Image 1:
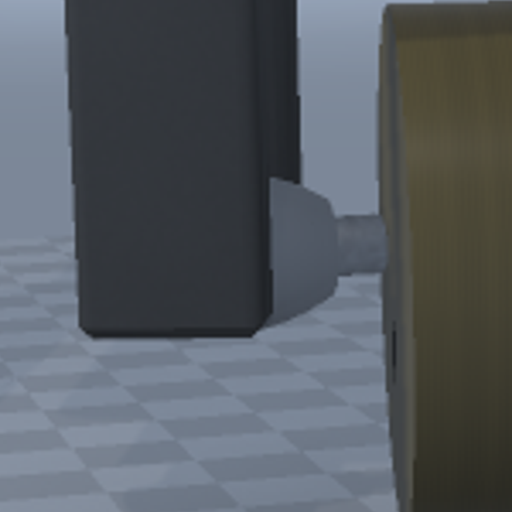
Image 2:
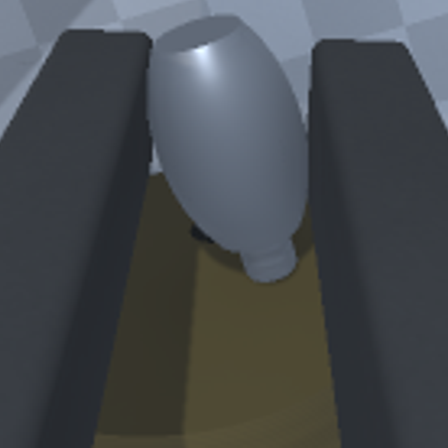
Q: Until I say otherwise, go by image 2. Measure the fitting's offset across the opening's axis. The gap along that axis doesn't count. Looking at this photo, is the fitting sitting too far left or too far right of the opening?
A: It's sitting too far right.
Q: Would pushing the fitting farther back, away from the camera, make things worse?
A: No
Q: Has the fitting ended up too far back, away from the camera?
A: No
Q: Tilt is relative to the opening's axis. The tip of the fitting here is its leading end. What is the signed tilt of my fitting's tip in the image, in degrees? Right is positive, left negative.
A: 11°
